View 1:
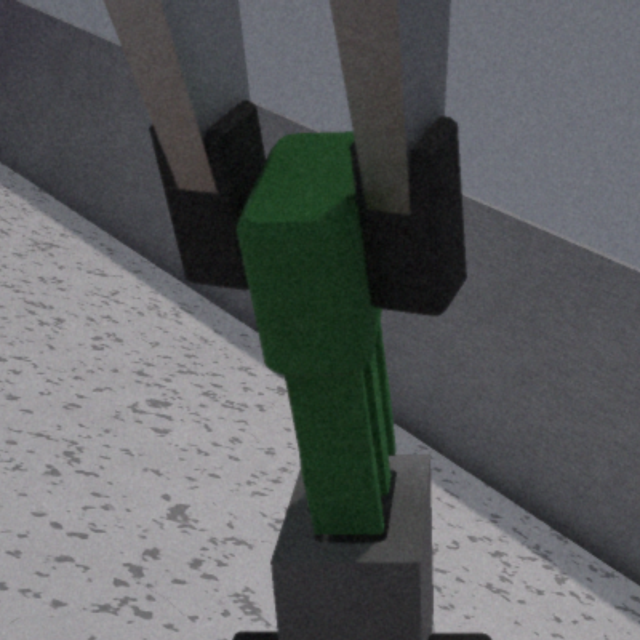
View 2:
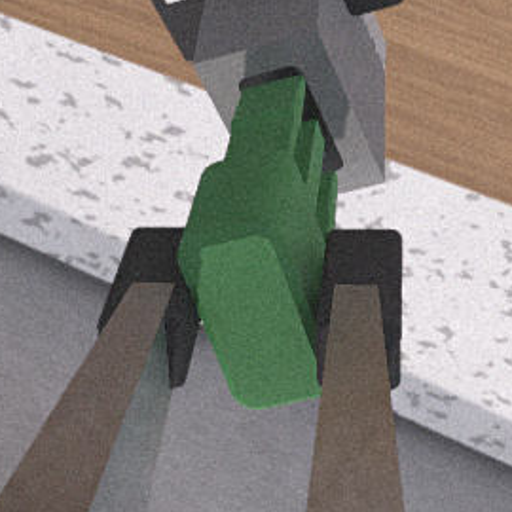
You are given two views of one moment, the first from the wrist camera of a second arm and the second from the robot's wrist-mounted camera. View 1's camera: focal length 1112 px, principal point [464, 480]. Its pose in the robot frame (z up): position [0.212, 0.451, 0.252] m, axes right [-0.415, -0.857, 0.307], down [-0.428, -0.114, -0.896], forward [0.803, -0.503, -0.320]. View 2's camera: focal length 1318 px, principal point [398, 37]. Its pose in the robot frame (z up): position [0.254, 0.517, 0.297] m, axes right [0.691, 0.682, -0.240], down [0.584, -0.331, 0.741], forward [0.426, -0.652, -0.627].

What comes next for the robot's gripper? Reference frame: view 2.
Tilt the gripped buckle's rear end 3° to the right and 12° further from the camera, pivoting on its leading end. Twist it 2° anticlockwise, as seen from its rear end. Then push it straight in.
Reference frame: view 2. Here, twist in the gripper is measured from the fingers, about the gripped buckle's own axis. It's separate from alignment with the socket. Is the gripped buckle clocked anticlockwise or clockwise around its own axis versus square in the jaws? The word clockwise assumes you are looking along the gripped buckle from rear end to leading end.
anticlockwise
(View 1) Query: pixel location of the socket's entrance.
[357, 503]
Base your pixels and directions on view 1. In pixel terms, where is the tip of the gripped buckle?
[357, 488]
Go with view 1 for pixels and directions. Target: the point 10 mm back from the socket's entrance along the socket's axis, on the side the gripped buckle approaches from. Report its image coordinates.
[352, 427]
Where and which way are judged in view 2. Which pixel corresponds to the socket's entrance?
[292, 125]
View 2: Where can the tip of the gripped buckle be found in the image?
[291, 136]
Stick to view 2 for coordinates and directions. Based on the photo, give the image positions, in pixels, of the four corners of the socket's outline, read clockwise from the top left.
[234, 80], [297, 63], [346, 168], [286, 183]
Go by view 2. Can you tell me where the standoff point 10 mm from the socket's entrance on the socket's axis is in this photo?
[287, 178]
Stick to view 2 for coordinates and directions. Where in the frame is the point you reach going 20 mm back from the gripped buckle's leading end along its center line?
[275, 219]
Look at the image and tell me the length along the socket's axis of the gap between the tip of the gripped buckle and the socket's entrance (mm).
1.9 mm
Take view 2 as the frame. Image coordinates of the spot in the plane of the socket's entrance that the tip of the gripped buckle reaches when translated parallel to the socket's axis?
[292, 126]
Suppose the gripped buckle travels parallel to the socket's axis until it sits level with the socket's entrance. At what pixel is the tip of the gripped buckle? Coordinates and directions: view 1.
[357, 503]
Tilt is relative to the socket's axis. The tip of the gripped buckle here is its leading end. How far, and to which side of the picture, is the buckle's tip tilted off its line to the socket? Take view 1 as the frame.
4° to the right
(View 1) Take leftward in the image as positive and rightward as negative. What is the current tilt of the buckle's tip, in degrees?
-4°
